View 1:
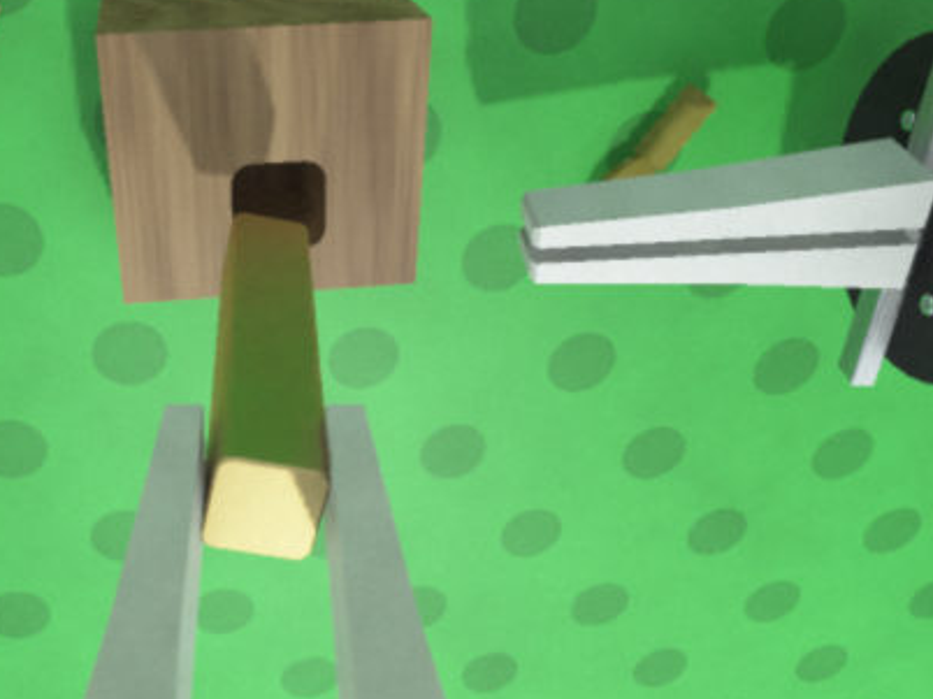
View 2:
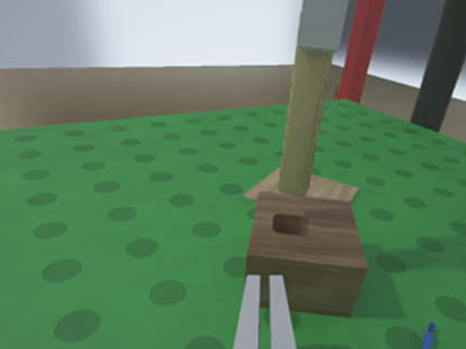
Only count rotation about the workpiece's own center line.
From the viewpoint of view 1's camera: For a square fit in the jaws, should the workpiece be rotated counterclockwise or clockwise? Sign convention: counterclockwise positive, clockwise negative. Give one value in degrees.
11.6
